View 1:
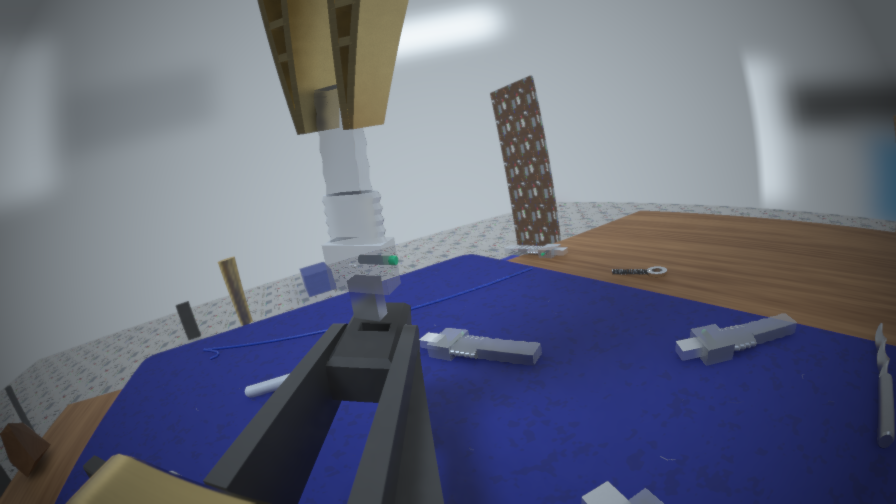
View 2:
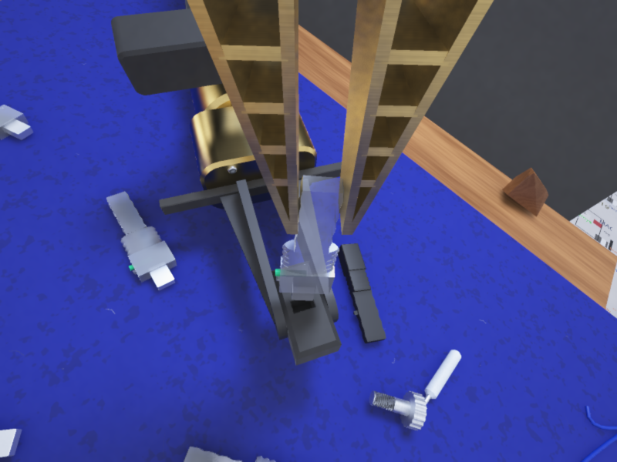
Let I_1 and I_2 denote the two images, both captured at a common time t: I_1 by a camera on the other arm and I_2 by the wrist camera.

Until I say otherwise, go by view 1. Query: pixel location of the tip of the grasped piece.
(371, 316)
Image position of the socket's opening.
(374, 326)
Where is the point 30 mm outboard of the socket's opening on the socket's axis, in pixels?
(367, 244)
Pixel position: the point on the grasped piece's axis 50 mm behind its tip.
(345, 168)
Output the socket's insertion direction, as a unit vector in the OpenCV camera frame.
[0.01, 0.96, 0.28]
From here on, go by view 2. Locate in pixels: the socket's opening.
(302, 303)
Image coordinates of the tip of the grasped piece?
(302, 295)
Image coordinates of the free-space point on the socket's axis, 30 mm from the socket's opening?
(304, 278)
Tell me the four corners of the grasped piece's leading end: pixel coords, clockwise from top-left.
(292, 289), (312, 290), (312, 300), (292, 300)
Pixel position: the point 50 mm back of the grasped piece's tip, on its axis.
(313, 234)
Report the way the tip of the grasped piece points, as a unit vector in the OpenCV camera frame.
[-0.11, 0.60, 0.79]
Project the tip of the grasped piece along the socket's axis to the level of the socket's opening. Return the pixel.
(301, 299)
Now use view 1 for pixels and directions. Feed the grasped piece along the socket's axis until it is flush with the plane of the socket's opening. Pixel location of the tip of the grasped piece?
(372, 329)
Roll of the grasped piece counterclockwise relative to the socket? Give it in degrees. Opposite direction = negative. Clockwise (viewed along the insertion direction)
-18
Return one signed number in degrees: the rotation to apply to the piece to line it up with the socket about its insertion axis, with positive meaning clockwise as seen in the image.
-18
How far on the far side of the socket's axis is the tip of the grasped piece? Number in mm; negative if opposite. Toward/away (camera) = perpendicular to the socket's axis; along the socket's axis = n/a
-2.3
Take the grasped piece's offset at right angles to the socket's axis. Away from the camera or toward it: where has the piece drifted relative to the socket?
Toward it
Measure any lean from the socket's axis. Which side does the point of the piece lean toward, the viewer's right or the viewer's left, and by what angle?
The viewer's right, 5°
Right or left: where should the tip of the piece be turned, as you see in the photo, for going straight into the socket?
left
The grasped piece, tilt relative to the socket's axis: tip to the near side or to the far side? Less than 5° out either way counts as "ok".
ok
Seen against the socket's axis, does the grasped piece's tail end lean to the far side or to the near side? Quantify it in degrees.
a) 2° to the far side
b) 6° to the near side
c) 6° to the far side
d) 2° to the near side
d
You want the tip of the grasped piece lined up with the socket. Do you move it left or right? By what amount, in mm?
Right, 0.9 mm
